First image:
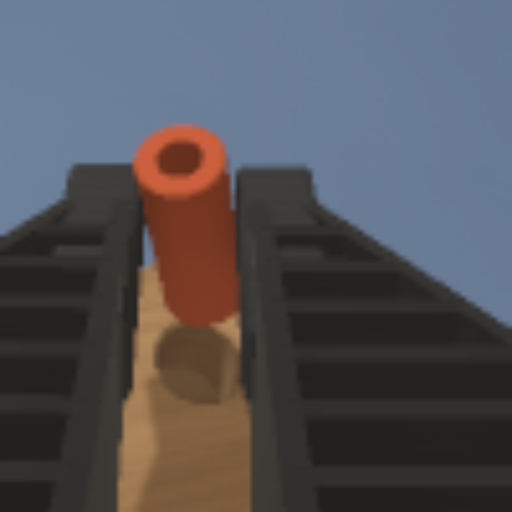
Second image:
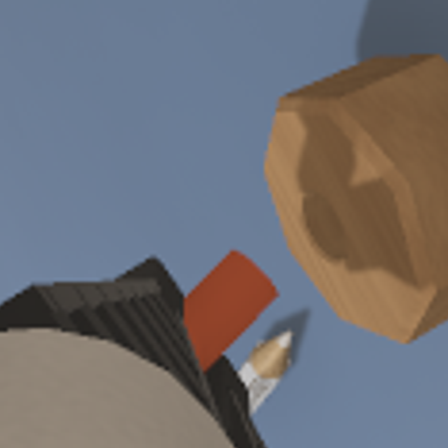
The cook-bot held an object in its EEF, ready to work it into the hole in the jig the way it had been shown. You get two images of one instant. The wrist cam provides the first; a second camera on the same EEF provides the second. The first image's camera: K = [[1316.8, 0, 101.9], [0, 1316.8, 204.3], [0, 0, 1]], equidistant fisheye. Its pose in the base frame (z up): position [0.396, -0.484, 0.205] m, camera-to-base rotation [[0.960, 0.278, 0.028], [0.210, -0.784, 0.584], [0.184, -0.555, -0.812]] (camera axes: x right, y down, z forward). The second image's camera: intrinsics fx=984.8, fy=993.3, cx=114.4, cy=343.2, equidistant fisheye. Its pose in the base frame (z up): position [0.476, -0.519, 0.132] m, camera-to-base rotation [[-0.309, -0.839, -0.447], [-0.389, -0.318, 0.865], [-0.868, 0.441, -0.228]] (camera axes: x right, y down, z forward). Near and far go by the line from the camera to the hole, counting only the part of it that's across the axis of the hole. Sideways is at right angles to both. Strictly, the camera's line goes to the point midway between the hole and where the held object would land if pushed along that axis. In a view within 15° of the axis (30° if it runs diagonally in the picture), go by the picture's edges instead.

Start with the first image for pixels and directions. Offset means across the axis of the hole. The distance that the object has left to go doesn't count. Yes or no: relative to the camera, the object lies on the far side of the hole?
Yes
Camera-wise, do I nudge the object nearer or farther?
nearer
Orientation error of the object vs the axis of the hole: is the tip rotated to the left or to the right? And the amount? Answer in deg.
19.8° right
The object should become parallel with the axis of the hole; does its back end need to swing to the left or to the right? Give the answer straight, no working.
right
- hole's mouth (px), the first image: (200, 361)
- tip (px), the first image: (204, 292)
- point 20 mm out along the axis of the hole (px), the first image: (245, 277)
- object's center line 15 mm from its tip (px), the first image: (189, 213)
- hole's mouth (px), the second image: (321, 226)
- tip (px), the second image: (254, 273)
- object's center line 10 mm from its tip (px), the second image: (206, 322)
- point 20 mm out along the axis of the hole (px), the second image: (206, 285)
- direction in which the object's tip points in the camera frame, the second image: [0.70, -0.71, 0.06]
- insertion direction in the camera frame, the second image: [0.87, -0.44, 0.23]
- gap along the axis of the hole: 11 mm
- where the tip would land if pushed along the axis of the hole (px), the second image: (317, 241)
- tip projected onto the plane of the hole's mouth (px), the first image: (181, 338)
